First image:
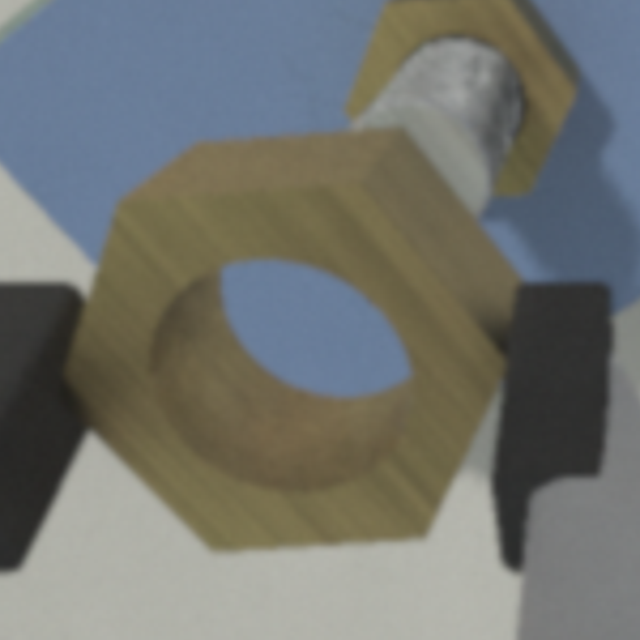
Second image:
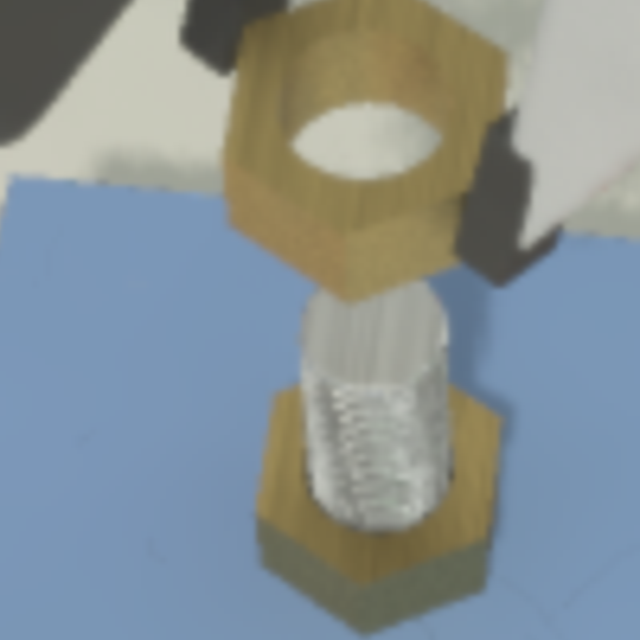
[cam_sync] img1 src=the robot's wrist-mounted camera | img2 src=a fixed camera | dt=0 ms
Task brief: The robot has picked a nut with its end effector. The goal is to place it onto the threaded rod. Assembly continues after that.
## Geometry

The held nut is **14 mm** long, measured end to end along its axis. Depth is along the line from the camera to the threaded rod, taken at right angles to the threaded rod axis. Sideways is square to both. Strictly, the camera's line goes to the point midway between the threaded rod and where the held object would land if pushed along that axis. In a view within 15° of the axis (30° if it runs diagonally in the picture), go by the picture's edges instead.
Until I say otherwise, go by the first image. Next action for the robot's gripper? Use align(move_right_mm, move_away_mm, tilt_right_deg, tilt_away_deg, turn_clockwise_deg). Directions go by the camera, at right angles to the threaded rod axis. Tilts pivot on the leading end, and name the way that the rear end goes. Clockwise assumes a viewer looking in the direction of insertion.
align(0.3, -0.2, 0, 0, 0)
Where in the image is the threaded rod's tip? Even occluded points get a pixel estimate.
[414, 176]
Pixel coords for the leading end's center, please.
[333, 298]
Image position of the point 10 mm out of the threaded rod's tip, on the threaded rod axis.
[394, 208]
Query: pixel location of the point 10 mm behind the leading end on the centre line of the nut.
[297, 356]
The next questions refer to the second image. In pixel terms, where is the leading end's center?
[368, 176]
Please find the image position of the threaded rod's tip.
[372, 326]
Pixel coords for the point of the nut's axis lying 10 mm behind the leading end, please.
[366, 122]
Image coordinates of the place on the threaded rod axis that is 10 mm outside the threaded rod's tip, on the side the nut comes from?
[370, 279]
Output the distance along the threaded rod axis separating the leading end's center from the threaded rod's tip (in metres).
0.0309
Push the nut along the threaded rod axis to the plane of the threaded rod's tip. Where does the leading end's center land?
[375, 329]
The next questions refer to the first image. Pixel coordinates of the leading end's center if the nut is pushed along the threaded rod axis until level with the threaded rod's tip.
[410, 176]
